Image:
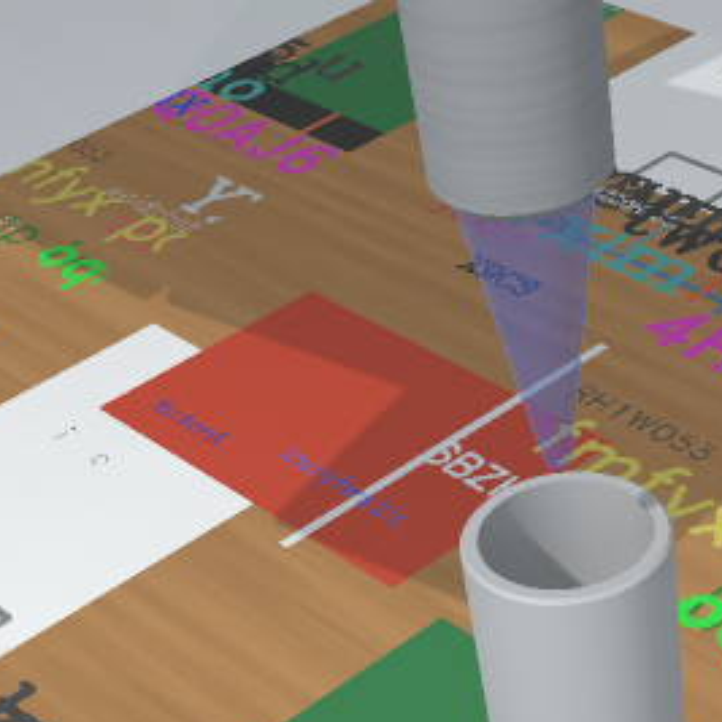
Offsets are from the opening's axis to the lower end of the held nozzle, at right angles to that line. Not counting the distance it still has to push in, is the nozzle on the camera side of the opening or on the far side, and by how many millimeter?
On the camera side, 4 mm.
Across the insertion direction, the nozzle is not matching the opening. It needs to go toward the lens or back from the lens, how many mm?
Back from the lens, 4 mm.
